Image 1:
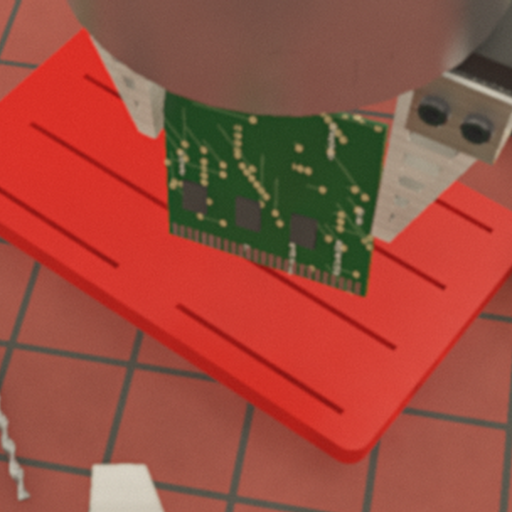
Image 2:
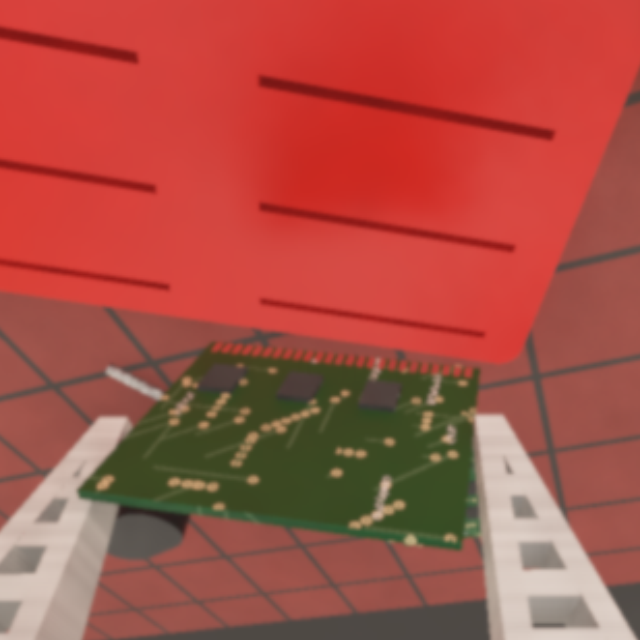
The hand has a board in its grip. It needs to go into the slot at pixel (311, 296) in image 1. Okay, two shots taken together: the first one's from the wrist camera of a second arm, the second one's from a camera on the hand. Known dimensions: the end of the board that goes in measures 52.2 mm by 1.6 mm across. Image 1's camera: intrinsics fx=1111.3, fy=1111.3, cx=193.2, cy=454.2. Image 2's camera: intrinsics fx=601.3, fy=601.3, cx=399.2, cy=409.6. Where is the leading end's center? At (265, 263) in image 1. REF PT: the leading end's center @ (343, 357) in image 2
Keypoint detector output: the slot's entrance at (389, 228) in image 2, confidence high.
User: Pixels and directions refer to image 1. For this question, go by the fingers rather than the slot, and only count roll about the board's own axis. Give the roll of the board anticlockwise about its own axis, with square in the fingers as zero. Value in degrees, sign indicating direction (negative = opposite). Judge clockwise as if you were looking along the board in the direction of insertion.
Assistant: -1.5

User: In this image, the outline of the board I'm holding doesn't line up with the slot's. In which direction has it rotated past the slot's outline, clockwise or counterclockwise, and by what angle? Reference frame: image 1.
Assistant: Counterclockwise, 9.3°.

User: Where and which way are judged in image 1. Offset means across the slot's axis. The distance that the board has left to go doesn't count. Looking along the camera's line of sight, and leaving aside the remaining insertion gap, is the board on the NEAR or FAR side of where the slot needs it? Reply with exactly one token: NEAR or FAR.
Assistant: NEAR

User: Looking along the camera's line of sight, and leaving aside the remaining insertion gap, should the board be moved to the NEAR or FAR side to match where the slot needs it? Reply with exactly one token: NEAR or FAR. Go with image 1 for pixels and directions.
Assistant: FAR

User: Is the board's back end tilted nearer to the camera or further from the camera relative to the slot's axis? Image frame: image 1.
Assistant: further

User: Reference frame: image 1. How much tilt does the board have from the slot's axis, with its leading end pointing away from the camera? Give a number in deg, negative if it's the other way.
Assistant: -14.8

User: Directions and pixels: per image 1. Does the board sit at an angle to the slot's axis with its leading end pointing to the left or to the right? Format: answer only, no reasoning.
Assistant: right

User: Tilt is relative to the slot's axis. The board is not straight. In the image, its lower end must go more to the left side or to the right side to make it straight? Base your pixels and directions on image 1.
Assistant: left
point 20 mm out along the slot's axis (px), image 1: (317, 249)
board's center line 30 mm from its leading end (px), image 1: (268, 154)
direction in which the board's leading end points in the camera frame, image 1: [0.02, 0.67, 0.75]
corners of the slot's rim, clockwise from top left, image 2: (260, 202), (515, 244), (512, 252), (260, 211)
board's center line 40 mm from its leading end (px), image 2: (273, 497)
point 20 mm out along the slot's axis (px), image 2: (384, 286)
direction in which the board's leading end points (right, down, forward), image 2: [0.16, -0.55, 0.82]
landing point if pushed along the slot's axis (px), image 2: (353, 281)
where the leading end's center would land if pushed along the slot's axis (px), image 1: (261, 321)

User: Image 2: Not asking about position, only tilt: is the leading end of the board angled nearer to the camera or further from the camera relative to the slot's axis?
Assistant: further

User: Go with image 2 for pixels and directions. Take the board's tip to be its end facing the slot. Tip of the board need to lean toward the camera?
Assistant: Yes

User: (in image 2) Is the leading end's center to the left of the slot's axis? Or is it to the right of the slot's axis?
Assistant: left

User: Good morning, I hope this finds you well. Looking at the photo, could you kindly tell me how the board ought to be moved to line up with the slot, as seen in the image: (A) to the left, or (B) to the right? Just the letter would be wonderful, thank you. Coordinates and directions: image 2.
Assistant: B
